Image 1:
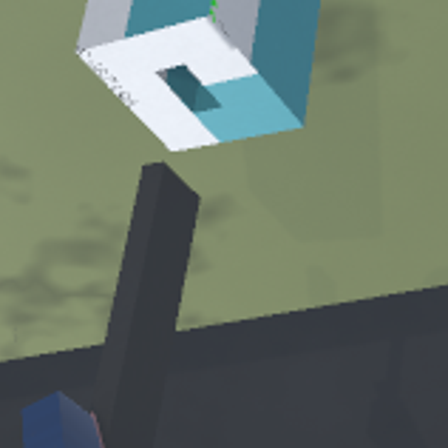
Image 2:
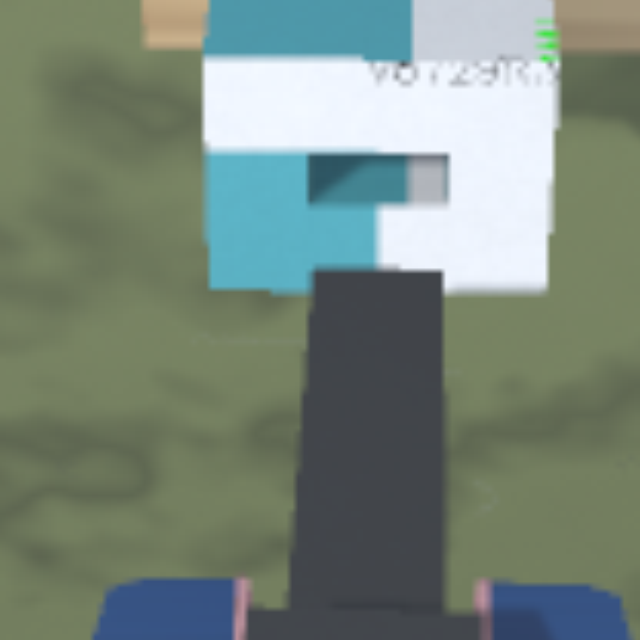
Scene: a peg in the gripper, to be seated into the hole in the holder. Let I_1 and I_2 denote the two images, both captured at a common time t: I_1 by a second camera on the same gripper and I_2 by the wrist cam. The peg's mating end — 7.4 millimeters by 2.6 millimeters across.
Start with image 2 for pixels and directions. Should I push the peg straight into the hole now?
Yes. It's lined up and straight, so guide it straight in.
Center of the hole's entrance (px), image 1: (189, 89)
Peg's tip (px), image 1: (172, 179)
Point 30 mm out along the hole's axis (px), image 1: (144, 328)
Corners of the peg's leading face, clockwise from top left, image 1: (143, 162), (165, 159), (201, 194), (179, 197)
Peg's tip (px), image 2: (378, 285)
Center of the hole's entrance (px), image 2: (378, 179)
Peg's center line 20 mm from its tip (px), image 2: (370, 489)
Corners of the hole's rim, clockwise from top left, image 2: (308, 152), (449, 153), (447, 206), (309, 204)
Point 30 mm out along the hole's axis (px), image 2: (377, 476)
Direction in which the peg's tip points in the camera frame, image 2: [0.04, -0.56, 0.83]
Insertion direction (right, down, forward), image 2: [0.02, -0.58, 0.81]
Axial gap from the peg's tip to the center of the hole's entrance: 12.0 mm
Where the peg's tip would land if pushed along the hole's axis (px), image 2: (378, 179)
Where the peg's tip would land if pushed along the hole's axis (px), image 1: (188, 89)
